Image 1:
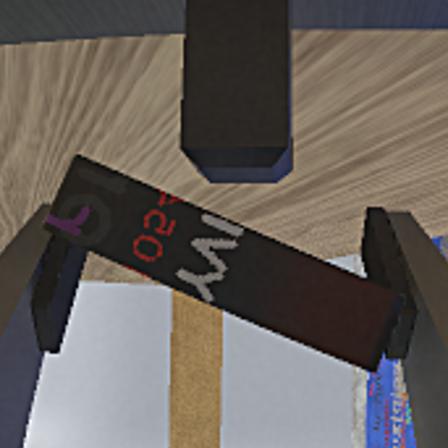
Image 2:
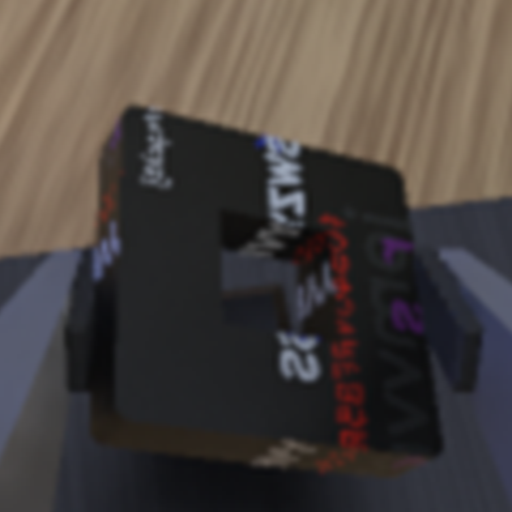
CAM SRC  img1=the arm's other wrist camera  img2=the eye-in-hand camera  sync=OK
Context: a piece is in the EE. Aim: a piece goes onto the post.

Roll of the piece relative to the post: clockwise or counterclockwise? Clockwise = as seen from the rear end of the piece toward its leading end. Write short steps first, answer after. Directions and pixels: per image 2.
Across its leading end, its midline runs from (93, 280) to (382, 330)
Matched to the post, that would run from (94, 300) to (379, 311)
So it's rolled about 8° clockwise
So: Clockwise

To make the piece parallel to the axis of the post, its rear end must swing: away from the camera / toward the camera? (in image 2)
Toward

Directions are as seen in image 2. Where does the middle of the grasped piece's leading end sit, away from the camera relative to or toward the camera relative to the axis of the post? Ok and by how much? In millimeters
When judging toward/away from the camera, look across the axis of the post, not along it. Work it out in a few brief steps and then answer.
Image 2: leading end at (246, 306), post at (242, 330)
Image 1: leading end at (238, 238), post at (239, 175)
Let g be the gap along the axis, d the offset away from image 2's camera, and s the offset to the right in image 2
s ≈ 0.1 mm
In image 2 it looks 2.7 mm out along the axis: 0.37 g + 0.93 d = 2.7
In image 1 it looks 7.6 mm out along the axis: 0.98 g + 0.21 d - 0.04 s = 7.6
Solving: g = 7.8 mm, d = -0.2 mm
So: Toward, 0.2 mm

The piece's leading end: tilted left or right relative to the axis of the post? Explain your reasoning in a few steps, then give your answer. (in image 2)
Leading end at (246, 306)
10 mm back along its center line: (287, 268)
If it were straight, that would be at (252, 269)
The difference has a component of 34.8 px right
At about 9.53 px/mm, that's 34.8 / 9.53 = 3.7 mm
Its rear end leans asin(3.7 / 10) = 22° that way, so its leading end points left
So: Left
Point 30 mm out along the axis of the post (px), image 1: (234, 419)
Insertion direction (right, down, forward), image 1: [0.02, -0.98, 0.21]
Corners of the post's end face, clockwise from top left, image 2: (201, 301), (271, 292), (284, 359), (211, 368)
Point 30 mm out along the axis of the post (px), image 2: (260, 213)
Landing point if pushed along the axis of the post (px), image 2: (242, 331)
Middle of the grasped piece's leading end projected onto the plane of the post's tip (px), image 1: (239, 175)

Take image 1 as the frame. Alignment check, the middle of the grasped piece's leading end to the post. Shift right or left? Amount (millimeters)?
0.0 mm

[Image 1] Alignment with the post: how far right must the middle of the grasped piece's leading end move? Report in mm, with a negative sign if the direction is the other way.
0.0
